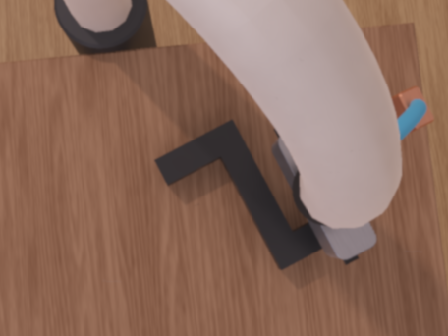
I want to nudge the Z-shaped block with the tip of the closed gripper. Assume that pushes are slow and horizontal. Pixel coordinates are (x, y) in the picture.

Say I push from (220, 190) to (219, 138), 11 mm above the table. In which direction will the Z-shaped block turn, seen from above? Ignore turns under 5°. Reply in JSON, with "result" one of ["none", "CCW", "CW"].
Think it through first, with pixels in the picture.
In the picture, it goes mostly up.
The center of mass is at (255, 194).
The push's line passes left of the center of mass.
Pushing up, left of the center of mass, turns it clockwise.
Answer: {"result": "CW"}
